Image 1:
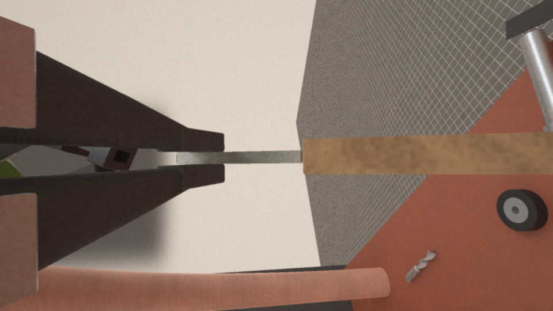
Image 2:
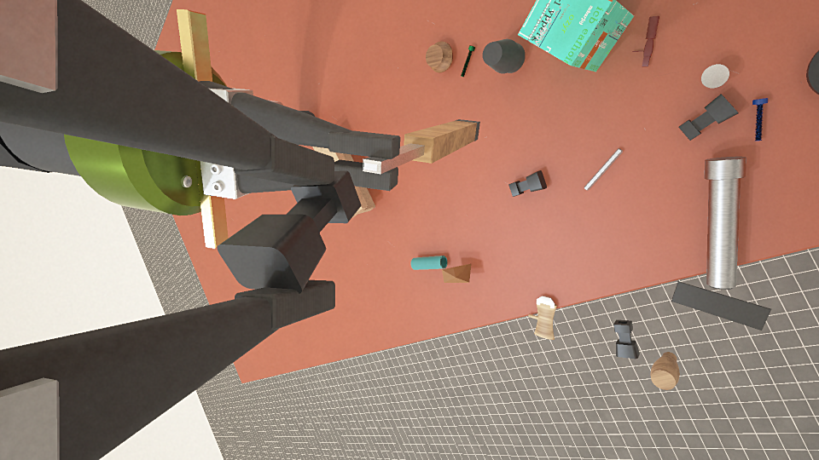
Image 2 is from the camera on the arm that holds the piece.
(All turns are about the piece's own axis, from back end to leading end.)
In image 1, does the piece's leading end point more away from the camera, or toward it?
toward
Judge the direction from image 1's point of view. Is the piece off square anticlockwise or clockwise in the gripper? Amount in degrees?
2.4° anticlockwise
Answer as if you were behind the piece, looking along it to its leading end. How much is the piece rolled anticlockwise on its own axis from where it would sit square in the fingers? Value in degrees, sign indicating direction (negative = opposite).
-2.4
